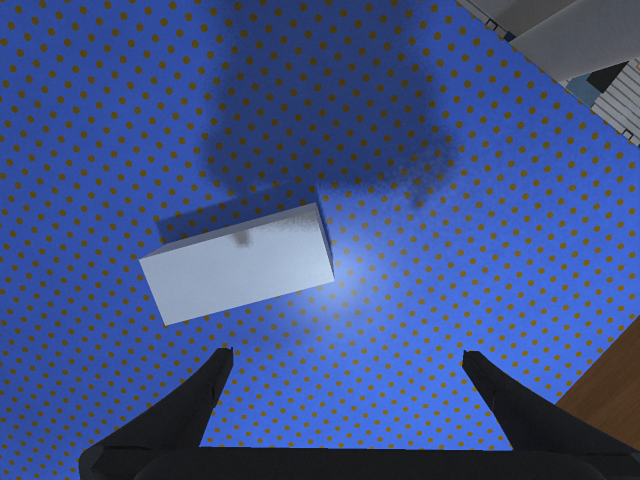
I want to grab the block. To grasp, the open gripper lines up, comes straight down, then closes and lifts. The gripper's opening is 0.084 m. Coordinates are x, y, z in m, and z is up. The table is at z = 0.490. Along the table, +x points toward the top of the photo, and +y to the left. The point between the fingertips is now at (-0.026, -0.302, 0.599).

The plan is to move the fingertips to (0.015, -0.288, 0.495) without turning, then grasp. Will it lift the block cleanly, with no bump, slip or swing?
No

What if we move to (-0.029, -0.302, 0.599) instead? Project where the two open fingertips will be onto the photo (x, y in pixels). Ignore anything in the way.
(233, 364) and (461, 366)

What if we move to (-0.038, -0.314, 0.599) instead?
(267, 384) and (493, 387)

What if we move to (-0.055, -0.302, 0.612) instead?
(228, 452) and (469, 455)

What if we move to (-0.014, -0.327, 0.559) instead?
(306, 288) and (487, 290)

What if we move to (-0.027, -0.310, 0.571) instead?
(267, 325) and (458, 327)

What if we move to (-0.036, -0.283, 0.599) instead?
(184, 379) and (409, 382)

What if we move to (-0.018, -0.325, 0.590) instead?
(297, 326) and (517, 329)

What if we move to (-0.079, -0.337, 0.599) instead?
(329, 476) and (540, 479)
